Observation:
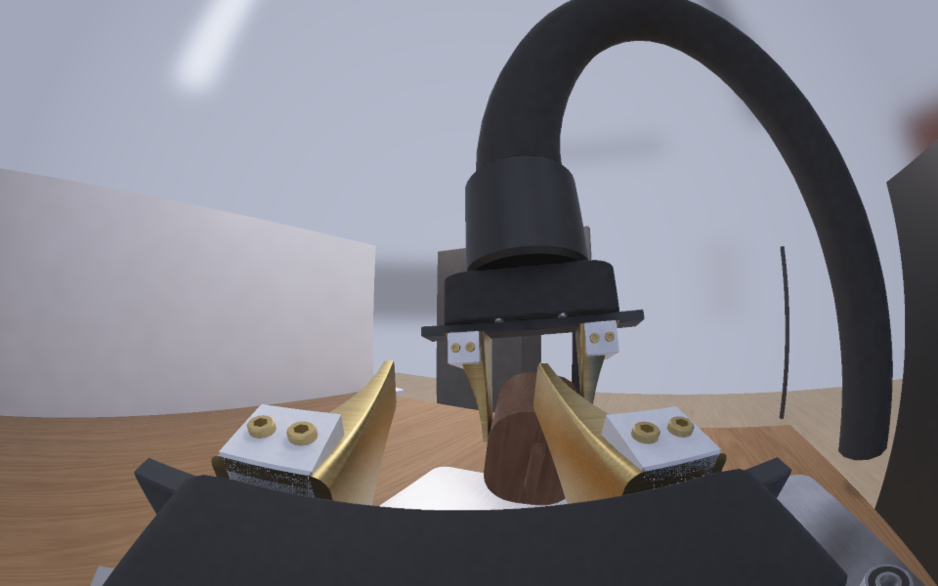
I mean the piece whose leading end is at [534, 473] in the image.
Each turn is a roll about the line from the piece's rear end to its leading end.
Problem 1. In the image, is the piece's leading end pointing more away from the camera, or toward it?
toward
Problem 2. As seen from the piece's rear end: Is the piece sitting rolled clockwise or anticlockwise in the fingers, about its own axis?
anticlockwise
